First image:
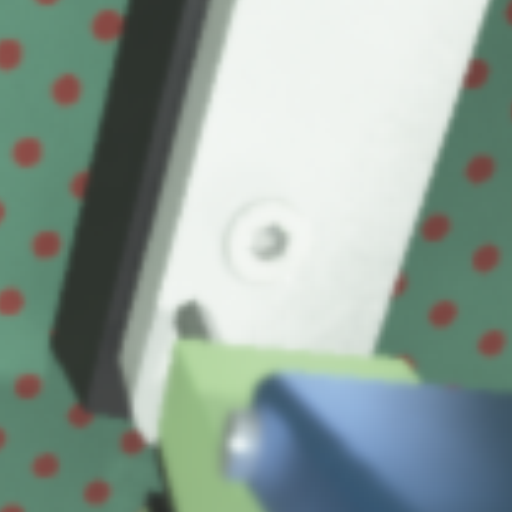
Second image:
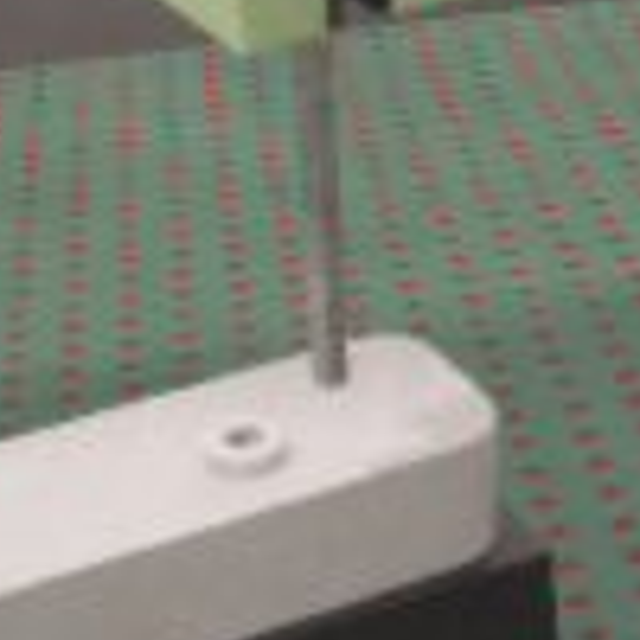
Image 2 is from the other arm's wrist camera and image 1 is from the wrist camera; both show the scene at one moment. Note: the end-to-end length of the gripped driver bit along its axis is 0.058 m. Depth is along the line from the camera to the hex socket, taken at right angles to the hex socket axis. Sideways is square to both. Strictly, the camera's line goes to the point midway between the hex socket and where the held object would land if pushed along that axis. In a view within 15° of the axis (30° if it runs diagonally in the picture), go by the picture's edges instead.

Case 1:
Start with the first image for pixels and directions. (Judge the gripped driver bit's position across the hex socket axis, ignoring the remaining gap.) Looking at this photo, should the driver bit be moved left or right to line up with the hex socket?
It should be moved right.

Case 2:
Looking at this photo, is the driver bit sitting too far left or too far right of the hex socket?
It's sitting too far left.
